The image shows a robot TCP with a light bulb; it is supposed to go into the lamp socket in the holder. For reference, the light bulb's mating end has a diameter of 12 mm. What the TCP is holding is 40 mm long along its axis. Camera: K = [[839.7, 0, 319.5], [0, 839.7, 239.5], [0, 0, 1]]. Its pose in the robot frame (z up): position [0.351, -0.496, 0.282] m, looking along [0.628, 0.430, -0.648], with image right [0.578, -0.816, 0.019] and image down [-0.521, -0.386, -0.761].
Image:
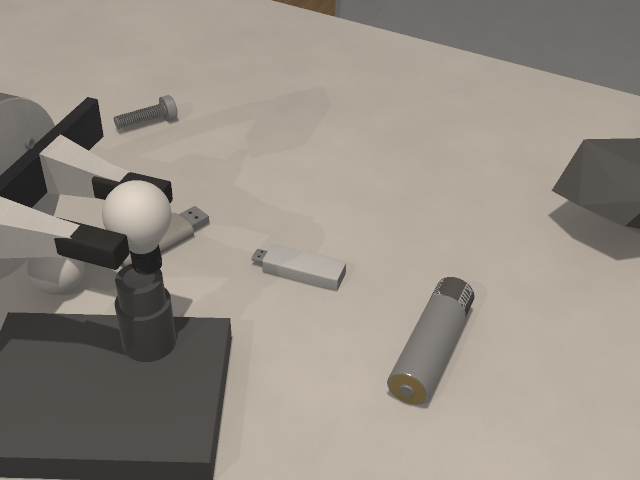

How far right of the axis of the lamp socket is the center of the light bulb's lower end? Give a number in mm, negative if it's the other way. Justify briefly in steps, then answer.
Lower end at (147, 265), lamp socket at (138, 277)
Gap along the axis ≈ 1.4 mm
Pushed straight in, it lands at (148, 267)
Its miss has a component of 10.9 px right
Scale that way ≈ 2.55 px/mm
Offset = 10.9 / 2.55 = 4.3 mm
=> 4.3

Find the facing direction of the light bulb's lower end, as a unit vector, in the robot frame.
[0.05, 0.00, -1.00]

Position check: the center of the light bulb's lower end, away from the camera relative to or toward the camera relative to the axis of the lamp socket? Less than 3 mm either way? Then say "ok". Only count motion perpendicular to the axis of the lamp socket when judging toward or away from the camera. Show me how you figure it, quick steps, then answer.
Lower end at (147, 265), lamp socket at (138, 277)
Gap along the axis ≈ 1.4 mm
Pushed straight in, it lands at (148, 267)
Its miss has a component of 8.1 px away from the camera
Scale that way ≈ 1.66 px/mm
Offset = 8.1 / 1.66 = 4.9 mm
=> away

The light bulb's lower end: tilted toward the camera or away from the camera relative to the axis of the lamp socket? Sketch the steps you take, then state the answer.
If it were straight, the light bulb would be seen about 49° from end-on
It's seen about 47° from end-on
Its rear end leans 49 - 47 = 2° toward the camera, so its lower end points away from the camera
=> away

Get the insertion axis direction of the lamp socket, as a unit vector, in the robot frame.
[0.00, 0.00, -1.00]

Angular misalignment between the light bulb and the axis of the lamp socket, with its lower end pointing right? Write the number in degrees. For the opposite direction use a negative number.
2

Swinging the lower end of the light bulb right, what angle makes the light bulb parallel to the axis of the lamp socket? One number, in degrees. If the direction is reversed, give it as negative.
-2

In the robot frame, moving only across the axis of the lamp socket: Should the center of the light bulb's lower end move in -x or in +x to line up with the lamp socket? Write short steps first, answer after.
Move right ≈ -4.3 mm, along [0.77, -0.64, 0.00]
Move away from the camera ≈ -4.9 mm, along [0.64, 0.77, 0.00]
x: -4.3 × 0.77 + -4.9 × 0.64 = -6.4 mm
=> -x

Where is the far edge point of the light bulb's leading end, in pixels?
(146, 255)

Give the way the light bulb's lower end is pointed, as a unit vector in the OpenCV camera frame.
[0.01, 0.74, 0.68]
